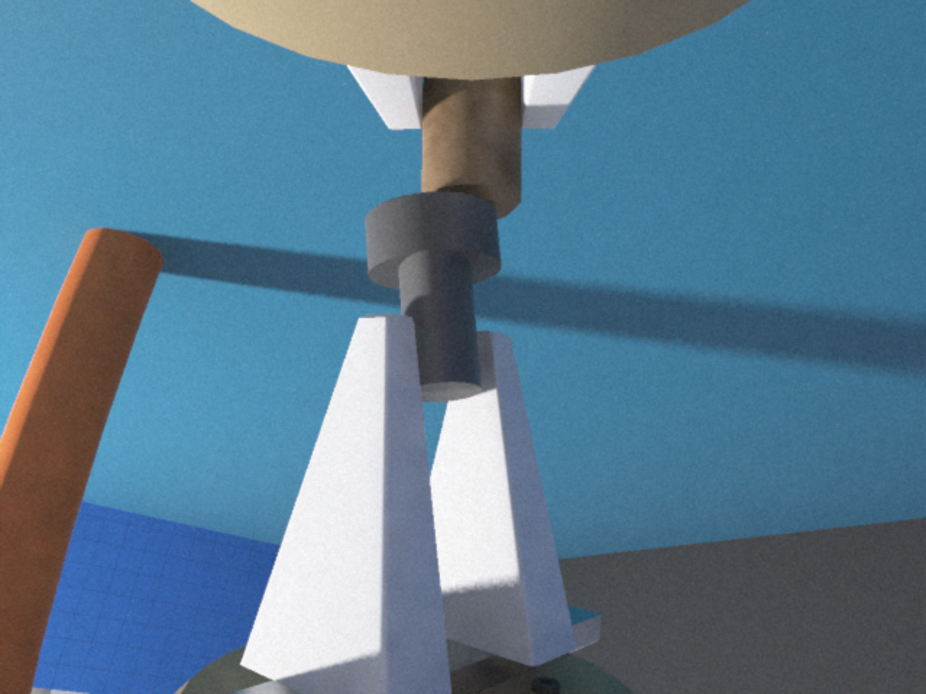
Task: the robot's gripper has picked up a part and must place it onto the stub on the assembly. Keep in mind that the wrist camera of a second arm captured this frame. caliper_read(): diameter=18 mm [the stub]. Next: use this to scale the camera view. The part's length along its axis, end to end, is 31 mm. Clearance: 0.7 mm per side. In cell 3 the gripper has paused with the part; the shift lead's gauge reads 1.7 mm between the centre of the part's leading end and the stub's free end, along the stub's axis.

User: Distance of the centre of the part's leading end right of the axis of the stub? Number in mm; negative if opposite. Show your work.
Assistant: Leading end at (431,216), stub at (471,211)
Gap along the axis ≈ 1.7 mm
Pushed straight on, it lands at (431,207)
Its miss has a component of 40.7 px left
Scale that way ≈ 5.62 px/mm
Offset = 40.7 / 5.62 = 7.2 mm
So: -7.2
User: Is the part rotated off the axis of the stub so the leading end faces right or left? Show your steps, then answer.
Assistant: Leading end at (431,216)
30 mm back along its center line: (444,385)
If it were straight, that would be at (429,387)
The difference has a component of 14.4 px right
At about 5.89 px/mm, that's 14.4 / 5.89 = 2.4 mm
Its tail end leans asin(2.4 / 30) = 5° that way, so its leading end points left
So: left
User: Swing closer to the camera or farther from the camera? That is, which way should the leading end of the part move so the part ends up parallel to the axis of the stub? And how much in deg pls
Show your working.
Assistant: If it were straight, the part would be seen about 73° from end-on
It's seen about 69° from end-on
Its tail end leans 73 - 69 = 4° closer to the camera, so its leading end points farther from the camera
So: closer, 4°
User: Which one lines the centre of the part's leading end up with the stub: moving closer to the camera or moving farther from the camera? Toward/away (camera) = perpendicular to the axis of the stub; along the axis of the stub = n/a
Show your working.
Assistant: Leading end at (431,216), stub at (471,211)
Gap along the axis ≈ 1.7 mm
Pushed straight on, it lands at (431,207)
Its miss has a component of 3.9 px closer to the camera
Scale that way ≈ 1.69 px/mm
Offset = 3.9 / 1.69 = 2.3 mm
So: farther
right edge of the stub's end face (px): (510,211)
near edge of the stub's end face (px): (472,199)
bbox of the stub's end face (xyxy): [433, 199, 510, 222]
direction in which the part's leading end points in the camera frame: [-0.08, -0.98, 0.19]
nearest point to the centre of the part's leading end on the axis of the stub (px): (471,220)
